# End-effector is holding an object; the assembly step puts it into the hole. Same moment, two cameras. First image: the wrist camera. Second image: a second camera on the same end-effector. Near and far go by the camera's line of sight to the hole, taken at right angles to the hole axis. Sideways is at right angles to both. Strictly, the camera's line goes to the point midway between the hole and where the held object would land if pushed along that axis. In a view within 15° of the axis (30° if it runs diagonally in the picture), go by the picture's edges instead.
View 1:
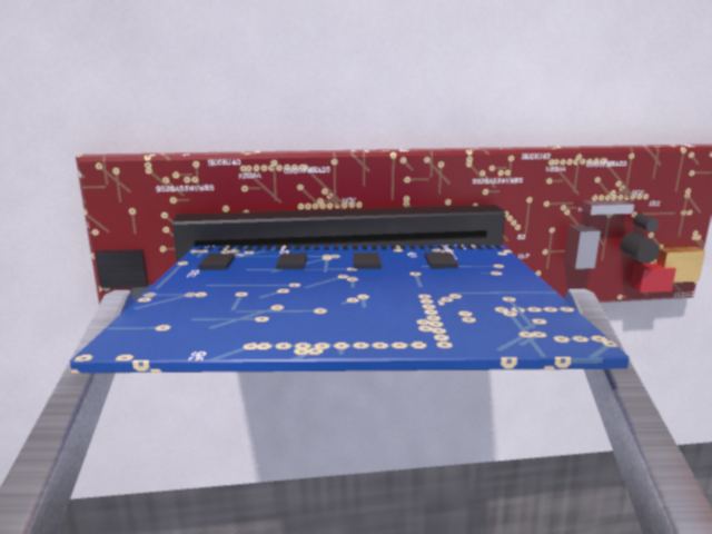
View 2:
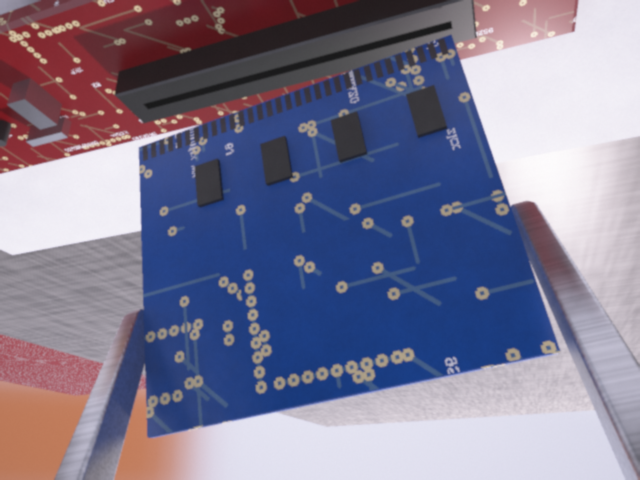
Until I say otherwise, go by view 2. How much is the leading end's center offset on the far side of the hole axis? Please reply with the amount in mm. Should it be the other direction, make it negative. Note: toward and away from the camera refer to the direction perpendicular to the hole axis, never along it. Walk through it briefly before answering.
View 2: leading end at (284, 96), hole at (285, 69)
View 1: leading end at (349, 249), hole at (345, 239)
Let g be the gap along the axis, d the offset away from view 2's camera, and s the offset to the right in view 2
s ≈ 0.0 mm
In view 2 it looks 5.0 mm out along the axis: 0.72 g + 0.69 d = 5.0
In view 1 it looks 2.3 mm out along the axis: 0.32 g - 0.69 d - 0.65 s = 2.3
Solving: g = 7.0 mm, d = -0.1 mm
Answer: -0.1
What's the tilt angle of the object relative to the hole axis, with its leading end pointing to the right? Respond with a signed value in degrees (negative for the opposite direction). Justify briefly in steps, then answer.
Leading end at (284, 96)
50 mm back along its center line: (327, 349)
If it were straight, that would be at (281, 351)
The difference has a component of 46.4 px to the right
At about 6.41 px/mm, that's 46.4 / 6.41 = 7.2 mm
Its tail end leans asin(7.2 / 50) = 8° that way, so its leading end points to the left
Answer: -8
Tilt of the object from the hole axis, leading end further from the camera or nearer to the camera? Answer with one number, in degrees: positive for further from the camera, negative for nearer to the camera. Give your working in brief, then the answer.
If it were straight, the object would be seen about 49° from end-on
It's seen about 51° from end-on
Its tail end leans 51 - 49 = 2° further from the camera, so its leading end points nearer to the camera
Answer: -2
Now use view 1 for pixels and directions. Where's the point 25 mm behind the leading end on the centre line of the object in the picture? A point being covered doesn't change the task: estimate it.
(350, 283)
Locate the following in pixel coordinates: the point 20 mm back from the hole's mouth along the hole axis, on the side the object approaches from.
(357, 270)
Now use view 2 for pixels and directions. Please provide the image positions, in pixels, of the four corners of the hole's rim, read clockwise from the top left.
(146, 103), (446, 22), (447, 30), (151, 108)
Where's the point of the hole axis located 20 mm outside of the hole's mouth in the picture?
(284, 151)
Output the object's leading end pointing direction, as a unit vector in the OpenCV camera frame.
[-0.16, -0.91, 0.39]
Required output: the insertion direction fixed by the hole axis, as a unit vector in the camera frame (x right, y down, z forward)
[-0.02, -0.90, 0.43]
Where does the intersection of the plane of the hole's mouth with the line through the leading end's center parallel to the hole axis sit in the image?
(284, 69)
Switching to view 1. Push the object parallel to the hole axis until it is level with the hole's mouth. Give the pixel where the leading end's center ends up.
(345, 239)
